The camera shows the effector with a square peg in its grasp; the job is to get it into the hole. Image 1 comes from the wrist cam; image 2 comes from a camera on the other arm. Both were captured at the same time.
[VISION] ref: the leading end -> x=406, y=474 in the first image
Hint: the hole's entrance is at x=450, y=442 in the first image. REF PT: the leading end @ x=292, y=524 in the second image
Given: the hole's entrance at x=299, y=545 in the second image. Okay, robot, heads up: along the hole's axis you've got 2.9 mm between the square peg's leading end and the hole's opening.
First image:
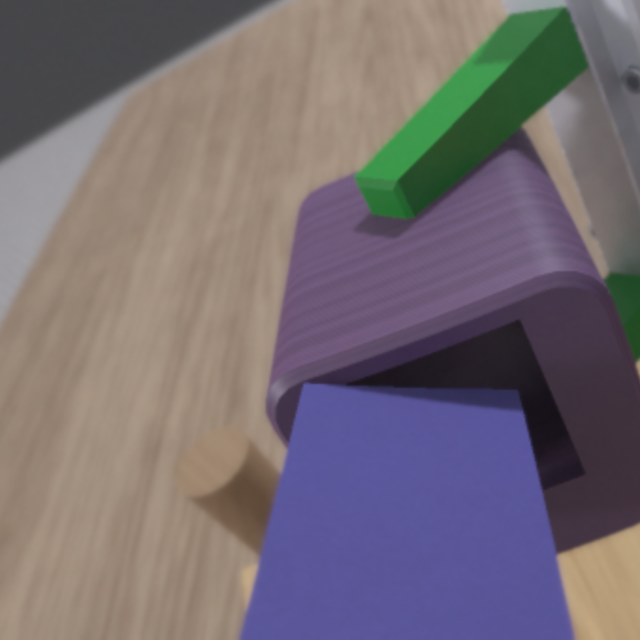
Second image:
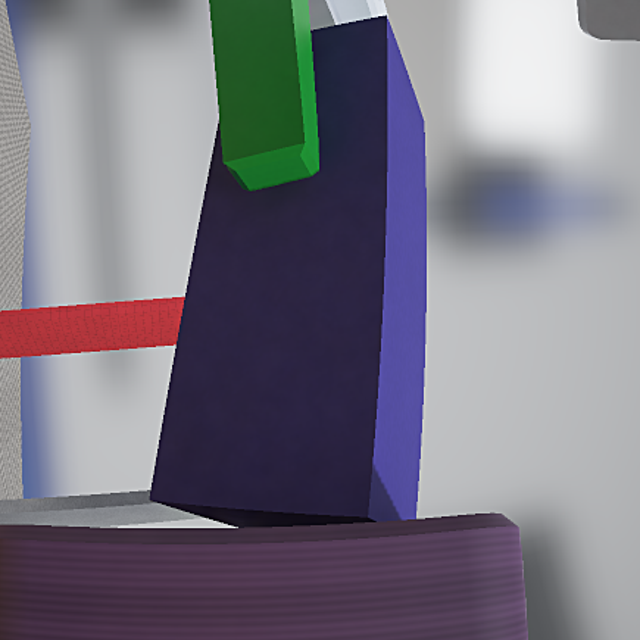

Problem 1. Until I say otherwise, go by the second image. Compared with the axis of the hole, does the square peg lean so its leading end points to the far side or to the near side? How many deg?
0°

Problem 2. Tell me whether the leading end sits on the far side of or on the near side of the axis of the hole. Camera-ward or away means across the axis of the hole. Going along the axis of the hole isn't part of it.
Far side

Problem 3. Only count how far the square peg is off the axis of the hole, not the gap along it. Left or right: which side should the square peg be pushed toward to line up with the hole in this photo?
right

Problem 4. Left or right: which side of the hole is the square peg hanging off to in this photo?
left

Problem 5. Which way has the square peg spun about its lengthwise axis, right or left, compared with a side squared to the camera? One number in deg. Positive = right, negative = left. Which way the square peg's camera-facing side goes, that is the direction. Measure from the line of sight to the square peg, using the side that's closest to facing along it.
-21

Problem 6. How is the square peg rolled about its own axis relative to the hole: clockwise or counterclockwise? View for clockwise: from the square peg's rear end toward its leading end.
Clockwise

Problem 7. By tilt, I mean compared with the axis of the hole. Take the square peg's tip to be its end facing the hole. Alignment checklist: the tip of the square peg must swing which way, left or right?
right

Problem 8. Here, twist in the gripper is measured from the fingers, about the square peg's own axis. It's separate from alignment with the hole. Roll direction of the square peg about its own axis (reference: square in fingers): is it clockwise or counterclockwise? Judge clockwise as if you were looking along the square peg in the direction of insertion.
Clockwise
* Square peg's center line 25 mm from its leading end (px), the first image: x=403, y=619
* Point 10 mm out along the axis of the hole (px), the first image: x=457, y=500
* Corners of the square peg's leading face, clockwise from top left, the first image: x=303, y=383, x=517, y=389, x=497, y=550, x=304, y=544
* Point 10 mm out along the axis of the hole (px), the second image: x=295, y=454
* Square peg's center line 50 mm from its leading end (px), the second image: x=328, y=166
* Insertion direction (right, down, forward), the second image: [0.02, 0.90, -0.43]
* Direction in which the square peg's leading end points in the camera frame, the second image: [-0.14, 0.90, -0.40]
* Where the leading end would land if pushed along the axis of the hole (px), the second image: x=293, y=549
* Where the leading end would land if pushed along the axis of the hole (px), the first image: x=405, y=458

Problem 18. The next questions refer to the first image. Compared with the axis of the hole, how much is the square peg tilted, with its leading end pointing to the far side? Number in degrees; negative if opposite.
+9

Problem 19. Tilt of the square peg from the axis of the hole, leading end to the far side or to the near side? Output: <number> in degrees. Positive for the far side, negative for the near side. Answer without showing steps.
+9
